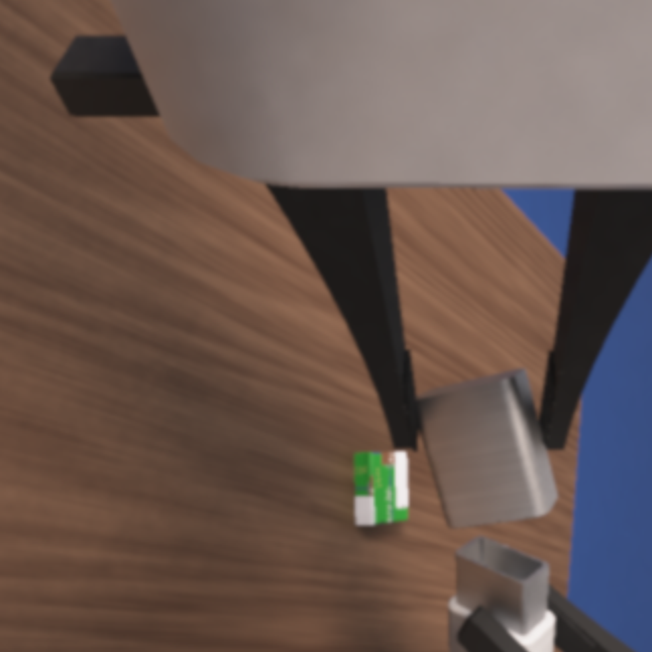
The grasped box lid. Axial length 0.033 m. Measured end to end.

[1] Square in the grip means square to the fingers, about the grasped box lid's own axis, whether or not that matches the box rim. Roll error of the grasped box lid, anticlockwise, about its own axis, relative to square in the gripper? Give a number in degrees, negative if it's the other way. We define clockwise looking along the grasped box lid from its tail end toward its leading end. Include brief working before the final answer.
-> Across its leading end, its midline runs from (453, 519) to (554, 504)
Square in the fingers, that would run from (450, 525) to (555, 498)
So it's rolled about 19° clockwise
Answer: -19

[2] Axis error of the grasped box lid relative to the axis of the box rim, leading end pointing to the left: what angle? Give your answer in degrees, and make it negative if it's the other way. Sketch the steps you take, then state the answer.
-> Leading end at (502, 512)
30 mm back along its center line: (471, 395)
If it were straight, that would be at (505, 397)
The difference has a component of 34.8 px to the left
At about 4.26 px/mm, that's 34.8 / 4.26 = 8.2 mm
Its tail end leans asin(8.2 / 30) = 16° that way, so its leading end points to the right
Answer: -16

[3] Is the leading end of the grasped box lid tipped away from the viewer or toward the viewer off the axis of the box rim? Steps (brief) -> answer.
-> If it were straight, the grasped box lid would be seen about 61° from end-on
It's seen about 72° from end-on
Its tail end leans 72 - 61 = 11° away from the viewer, so its leading end points toward the viewer
Answer: toward

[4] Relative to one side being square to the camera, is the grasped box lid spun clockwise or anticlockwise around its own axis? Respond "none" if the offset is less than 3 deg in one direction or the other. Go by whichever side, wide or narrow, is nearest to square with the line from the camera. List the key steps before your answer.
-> Across its leading end, its midline runs from (453, 519) to (554, 504)
Square to the camera, that would run from (450, 526) to (554, 497)
So it's rolled about 21° clockwise
Answer: clockwise

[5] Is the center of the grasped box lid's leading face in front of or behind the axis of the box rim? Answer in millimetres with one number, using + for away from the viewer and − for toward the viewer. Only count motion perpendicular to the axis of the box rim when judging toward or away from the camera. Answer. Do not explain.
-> -0.3

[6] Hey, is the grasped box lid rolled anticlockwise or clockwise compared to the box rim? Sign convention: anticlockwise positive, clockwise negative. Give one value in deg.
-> 21

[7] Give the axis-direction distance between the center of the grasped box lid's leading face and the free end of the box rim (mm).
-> 13.8 mm

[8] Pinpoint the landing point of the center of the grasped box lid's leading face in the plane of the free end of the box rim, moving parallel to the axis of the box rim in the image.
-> (501, 559)
